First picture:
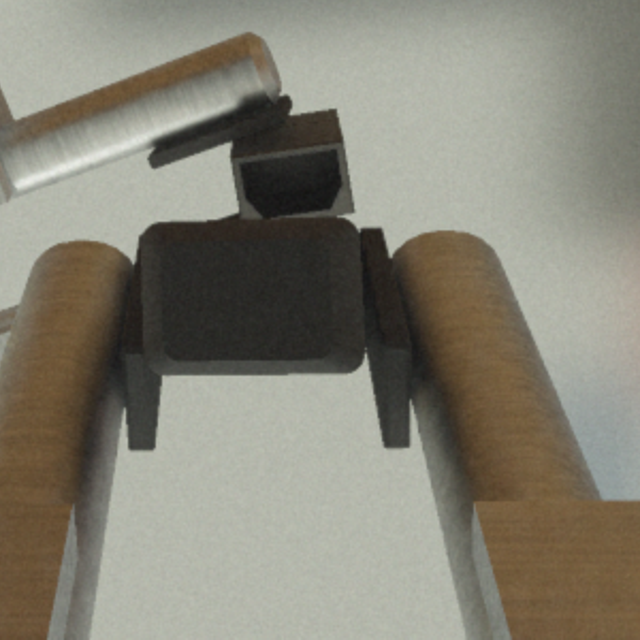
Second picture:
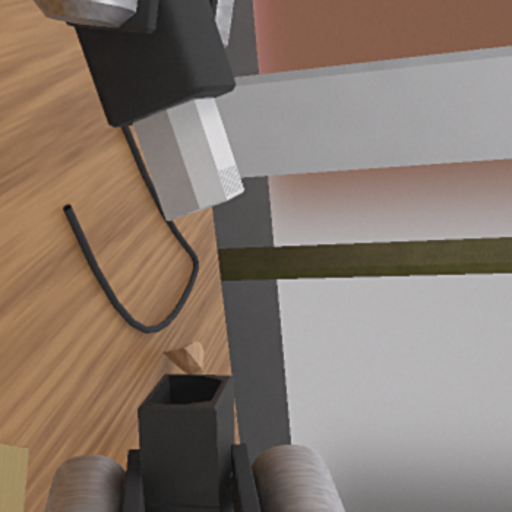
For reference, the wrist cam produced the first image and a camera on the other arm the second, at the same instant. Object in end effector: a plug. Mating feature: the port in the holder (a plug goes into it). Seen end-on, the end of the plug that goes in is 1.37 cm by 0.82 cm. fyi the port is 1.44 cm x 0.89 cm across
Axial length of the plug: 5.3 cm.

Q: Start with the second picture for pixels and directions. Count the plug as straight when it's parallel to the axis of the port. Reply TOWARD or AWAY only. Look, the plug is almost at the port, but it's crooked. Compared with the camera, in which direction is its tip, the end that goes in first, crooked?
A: TOWARD
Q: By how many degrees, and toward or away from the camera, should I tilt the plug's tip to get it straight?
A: 3 degrees, away from the camera.
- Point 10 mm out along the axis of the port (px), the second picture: [185, 324]
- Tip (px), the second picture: [208, 205]
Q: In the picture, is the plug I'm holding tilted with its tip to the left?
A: No
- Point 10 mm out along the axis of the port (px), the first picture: [293, 203]
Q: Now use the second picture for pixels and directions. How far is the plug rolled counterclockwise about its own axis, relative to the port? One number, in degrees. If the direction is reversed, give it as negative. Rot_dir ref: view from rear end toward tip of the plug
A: -6
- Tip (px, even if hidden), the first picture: [279, 277]
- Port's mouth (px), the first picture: [292, 185]
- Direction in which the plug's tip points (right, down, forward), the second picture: [0.34, 0.93, 0.16]
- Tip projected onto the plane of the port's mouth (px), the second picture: [214, 395]
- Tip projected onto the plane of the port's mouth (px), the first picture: [279, 216]
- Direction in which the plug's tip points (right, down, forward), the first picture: [0.16, 0.12, 0.98]
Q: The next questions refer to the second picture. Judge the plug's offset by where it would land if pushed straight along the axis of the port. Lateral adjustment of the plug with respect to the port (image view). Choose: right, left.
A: Left
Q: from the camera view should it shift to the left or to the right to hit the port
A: to the left
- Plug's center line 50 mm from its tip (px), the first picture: [248, 298]
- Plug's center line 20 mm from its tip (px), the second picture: [160, 62]
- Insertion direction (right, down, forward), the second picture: [0.05, 0.97, 0.25]
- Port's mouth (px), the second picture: [187, 389]
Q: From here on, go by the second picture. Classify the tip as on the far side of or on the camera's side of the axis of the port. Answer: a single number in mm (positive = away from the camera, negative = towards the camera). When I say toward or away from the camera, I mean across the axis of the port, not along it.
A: -3.4
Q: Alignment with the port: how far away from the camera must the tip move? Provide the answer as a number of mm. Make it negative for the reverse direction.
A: 3.4
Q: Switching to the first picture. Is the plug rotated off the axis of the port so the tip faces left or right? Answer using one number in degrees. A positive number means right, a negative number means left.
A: 3
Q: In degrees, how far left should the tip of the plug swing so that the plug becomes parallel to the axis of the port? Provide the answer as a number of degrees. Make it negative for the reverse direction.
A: 3
